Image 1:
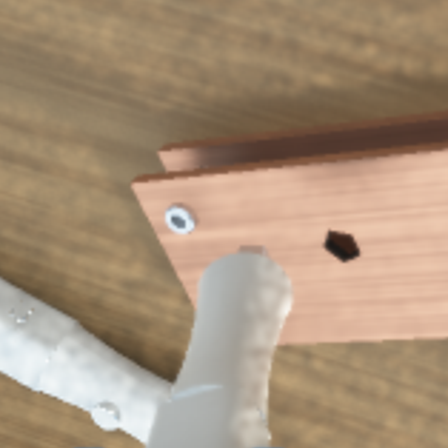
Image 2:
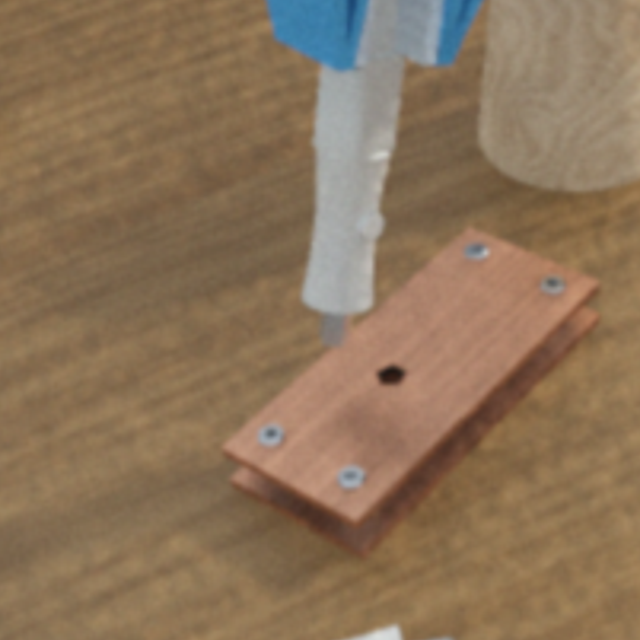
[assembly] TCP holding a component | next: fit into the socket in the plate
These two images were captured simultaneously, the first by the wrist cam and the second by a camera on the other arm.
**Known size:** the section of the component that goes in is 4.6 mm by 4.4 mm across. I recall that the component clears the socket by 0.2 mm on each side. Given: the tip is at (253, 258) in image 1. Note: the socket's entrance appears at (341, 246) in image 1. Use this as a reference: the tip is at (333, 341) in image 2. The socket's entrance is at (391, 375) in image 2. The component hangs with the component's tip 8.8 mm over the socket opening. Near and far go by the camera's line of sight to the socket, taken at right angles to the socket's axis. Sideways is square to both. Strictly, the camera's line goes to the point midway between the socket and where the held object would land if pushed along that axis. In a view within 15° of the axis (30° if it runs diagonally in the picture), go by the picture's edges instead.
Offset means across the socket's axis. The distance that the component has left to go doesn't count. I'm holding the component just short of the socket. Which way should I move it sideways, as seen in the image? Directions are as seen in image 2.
Right.

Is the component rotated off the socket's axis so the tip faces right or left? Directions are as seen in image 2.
left

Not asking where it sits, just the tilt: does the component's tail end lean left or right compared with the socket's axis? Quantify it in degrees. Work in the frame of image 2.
right, 14°

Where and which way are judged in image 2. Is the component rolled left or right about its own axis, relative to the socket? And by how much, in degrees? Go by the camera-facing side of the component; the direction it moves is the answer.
0°

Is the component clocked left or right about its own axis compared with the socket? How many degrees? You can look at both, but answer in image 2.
0°

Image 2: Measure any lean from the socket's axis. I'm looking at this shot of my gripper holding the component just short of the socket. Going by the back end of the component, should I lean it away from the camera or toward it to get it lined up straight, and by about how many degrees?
Toward the camera, 16°

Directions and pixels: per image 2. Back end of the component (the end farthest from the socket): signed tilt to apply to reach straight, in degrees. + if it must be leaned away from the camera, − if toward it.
-16°

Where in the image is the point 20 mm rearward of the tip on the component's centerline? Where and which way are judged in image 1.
(228, 361)

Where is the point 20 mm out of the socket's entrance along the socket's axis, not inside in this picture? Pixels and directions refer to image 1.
(270, 357)

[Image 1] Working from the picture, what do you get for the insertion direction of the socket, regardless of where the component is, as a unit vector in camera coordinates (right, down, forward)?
[0.33, -0.52, 0.79]

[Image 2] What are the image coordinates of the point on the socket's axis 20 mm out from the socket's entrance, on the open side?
(376, 276)

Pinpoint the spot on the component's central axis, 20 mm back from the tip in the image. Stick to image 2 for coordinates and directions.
(346, 217)

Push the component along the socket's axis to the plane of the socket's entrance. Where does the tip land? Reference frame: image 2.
(341, 382)

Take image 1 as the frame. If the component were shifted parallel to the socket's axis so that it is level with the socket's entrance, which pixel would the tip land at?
(285, 213)

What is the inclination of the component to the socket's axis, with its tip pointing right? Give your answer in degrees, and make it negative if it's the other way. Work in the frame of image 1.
-12

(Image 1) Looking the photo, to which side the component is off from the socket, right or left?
Left

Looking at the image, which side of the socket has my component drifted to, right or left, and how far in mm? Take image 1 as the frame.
Left, 7.8 mm
